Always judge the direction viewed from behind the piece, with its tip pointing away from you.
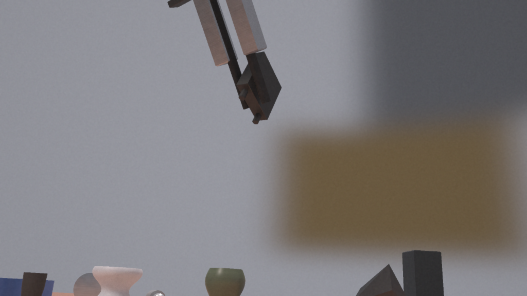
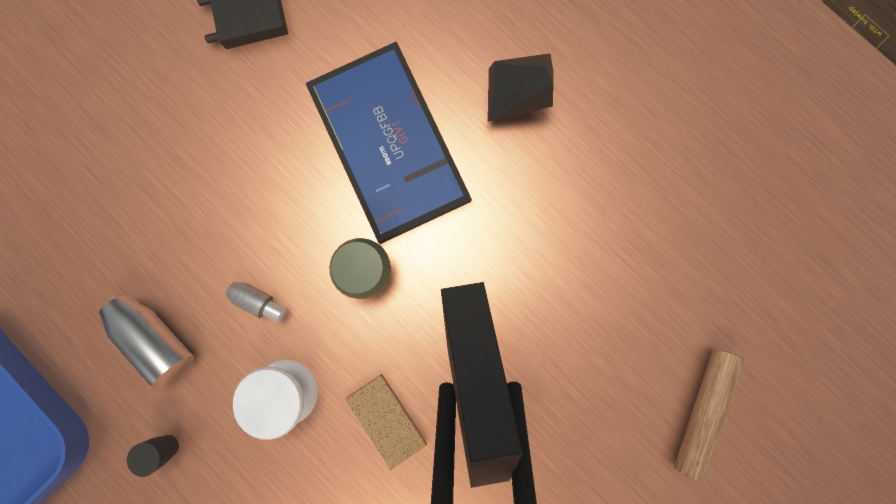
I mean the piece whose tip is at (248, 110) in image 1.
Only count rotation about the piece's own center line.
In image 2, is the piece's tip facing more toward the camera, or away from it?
away

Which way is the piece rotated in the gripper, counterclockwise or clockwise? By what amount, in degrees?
counterclockwise, 9°

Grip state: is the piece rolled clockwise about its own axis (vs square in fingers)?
no
